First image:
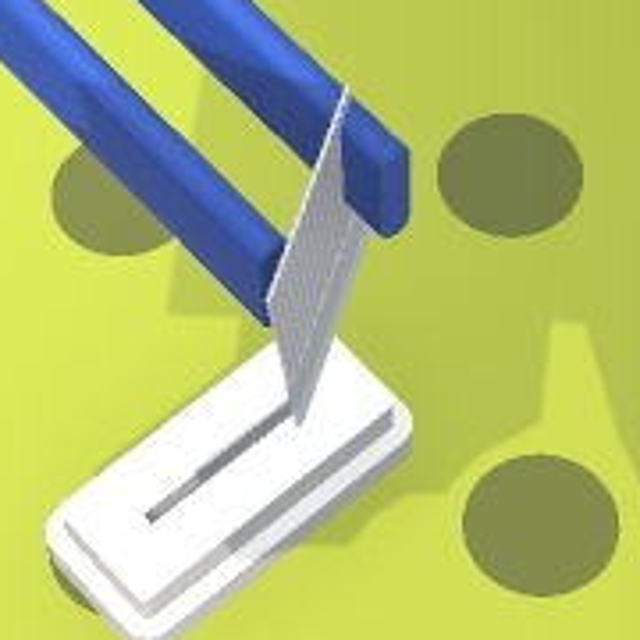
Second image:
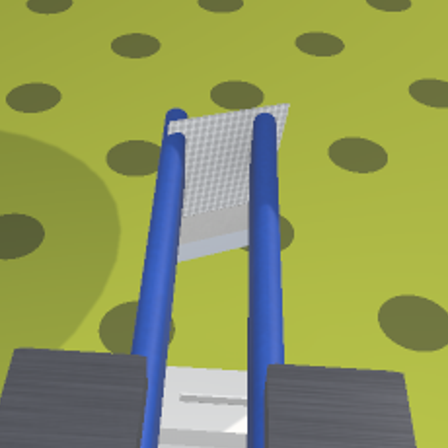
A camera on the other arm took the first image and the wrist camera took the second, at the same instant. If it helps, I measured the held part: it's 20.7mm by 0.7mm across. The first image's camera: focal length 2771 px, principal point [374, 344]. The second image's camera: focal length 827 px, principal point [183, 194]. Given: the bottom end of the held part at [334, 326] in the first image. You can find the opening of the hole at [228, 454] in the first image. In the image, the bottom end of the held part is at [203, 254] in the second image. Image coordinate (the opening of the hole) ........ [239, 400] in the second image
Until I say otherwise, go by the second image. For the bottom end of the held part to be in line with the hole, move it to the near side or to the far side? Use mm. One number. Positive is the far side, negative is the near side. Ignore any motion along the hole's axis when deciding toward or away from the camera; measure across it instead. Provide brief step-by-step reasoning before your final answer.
The second image: leading end at [203, 254], hole at [239, 400]
The first image: leading end at [334, 326], hole at [228, 454]
Let g be the gap along the axis, d the offset away from the second image's camera, and s the offset to the right in the second image
s ≈ -8.1 mm
In the second image it looks 23.5 mm out along the axis: 0.6 g + 0.8 d + 0.03 s = 23.5
In the first image it looks 10.6 mm out along the axis: 0.45 g - 0.76 d - 0.48 s = 10.6
Solving: g = 28.7 mm, d = 8.2 mm
So: -8.2
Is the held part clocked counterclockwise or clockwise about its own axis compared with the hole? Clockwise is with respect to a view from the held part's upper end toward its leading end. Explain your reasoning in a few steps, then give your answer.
Across its leading end, its midline runs from [150, 267] to [253, 242]
Matched to the hole, that would run from [145, 246] to [261, 262]
So it's rolled about 30° counterclockwise
So: Counterclockwise
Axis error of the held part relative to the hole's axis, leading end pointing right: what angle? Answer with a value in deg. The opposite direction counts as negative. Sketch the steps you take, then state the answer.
Leading end at [203, 254]
20 mm back along its center line: [222, 160]
If it were straight, that would be at [207, 162]
The difference has a component of 14.0 px right
At about 6.39 px/mm, that's 14.0 / 6.39 = 2.2 mm
Its upper end leans asin(2.2 / 20) = 6° that way, so its leading end points left
So: -6
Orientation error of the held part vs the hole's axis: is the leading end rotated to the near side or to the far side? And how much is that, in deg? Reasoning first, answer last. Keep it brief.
If it were straight, the held part would be seen about 46° from end-on
It's seen about 49° from end-on
Its upper end leans 49 - 46 = 3° to the far side, so its leading end points to the near side
So: 3° to the near side
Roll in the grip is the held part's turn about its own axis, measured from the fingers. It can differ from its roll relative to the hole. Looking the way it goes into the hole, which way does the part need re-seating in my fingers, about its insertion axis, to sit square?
Clockwise
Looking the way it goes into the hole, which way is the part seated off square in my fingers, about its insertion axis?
Counterclockwise
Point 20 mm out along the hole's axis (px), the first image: [216, 362]
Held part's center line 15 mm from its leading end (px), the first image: [321, 260]
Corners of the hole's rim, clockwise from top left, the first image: [142, 513], [303, 388], [312, 397], [151, 522]
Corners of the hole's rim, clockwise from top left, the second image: [181, 393], [296, 401], [297, 407], [181, 400]
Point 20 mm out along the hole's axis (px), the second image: [246, 329]
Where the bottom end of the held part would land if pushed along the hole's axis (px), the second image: [198, 362]
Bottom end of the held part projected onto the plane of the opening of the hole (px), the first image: [340, 463]
